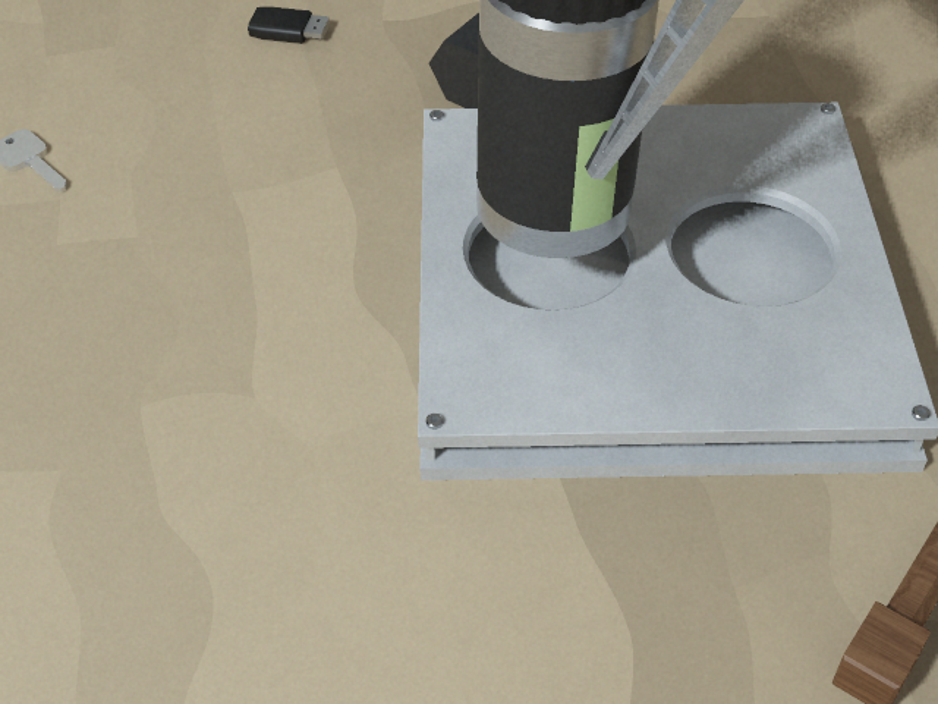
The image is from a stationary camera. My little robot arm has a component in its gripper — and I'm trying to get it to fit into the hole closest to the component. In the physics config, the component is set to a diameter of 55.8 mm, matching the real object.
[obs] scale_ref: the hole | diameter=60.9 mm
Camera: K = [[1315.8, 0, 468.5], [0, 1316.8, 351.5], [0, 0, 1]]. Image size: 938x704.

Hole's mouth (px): (549, 246)
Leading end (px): (553, 208)
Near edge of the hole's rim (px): (546, 305)
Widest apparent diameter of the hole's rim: 162 px
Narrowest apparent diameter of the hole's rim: 113 px
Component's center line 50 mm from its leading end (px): (561, 95)
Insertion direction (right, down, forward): [0.01, 0.66, 0.75]
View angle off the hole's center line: 46°
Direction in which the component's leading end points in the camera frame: [-0.01, 0.67, 0.74]
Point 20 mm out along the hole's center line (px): (551, 207)

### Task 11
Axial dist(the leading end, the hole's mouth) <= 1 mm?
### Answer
No
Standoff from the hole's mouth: 21.1 mm
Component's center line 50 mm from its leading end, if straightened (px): (558, 97)
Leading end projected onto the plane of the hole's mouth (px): (551, 250)

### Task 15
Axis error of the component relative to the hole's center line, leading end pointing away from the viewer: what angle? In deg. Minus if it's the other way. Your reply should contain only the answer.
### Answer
-1

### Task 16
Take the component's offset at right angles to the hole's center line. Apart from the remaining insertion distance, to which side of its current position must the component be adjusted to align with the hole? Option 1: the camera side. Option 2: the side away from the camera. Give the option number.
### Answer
2
